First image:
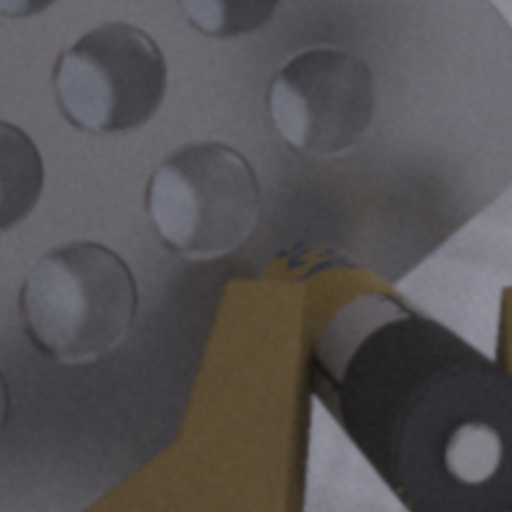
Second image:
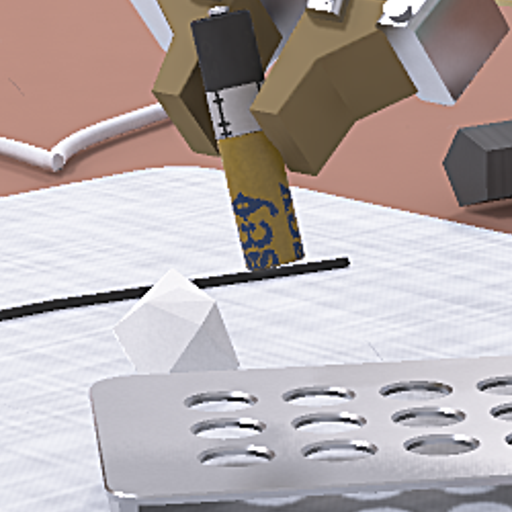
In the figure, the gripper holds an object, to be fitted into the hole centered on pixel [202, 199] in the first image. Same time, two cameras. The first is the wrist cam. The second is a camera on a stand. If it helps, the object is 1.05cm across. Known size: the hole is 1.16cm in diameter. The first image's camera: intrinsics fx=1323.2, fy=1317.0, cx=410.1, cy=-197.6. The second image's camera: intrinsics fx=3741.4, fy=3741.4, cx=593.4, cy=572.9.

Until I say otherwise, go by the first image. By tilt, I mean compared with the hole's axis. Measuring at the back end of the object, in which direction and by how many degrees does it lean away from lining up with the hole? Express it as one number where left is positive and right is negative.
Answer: -14°
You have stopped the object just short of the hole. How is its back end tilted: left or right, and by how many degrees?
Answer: Right, 14°
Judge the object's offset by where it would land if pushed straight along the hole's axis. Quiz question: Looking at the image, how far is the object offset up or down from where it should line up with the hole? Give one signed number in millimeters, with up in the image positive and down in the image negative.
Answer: -6 mm
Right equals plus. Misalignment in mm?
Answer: 12 mm
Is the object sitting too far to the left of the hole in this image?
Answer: No
